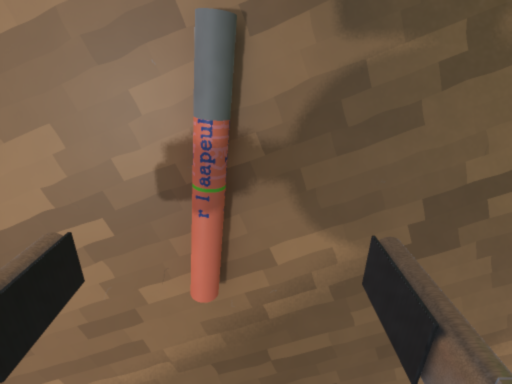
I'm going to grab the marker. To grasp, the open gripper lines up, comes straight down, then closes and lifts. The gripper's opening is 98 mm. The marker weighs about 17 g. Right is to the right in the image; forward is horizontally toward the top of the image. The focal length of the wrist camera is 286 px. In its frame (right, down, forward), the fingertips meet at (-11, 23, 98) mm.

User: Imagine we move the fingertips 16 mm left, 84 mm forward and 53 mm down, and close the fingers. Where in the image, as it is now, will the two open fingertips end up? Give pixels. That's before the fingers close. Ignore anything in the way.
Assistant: (63, 0) and (311, 5)

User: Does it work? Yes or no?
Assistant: Yes

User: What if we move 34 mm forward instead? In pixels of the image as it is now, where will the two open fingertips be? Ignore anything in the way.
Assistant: (51, 162) and (383, 167)

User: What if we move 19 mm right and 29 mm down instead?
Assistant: (160, 217) and (385, 220)

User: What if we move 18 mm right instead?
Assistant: (131, 257) and (417, 260)

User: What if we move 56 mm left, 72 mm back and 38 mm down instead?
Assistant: (48, 323) and (223, 324)

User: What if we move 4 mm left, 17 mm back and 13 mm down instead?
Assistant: (98, 271) and (339, 274)

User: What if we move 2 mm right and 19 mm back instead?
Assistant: (98, 300) and (365, 303)
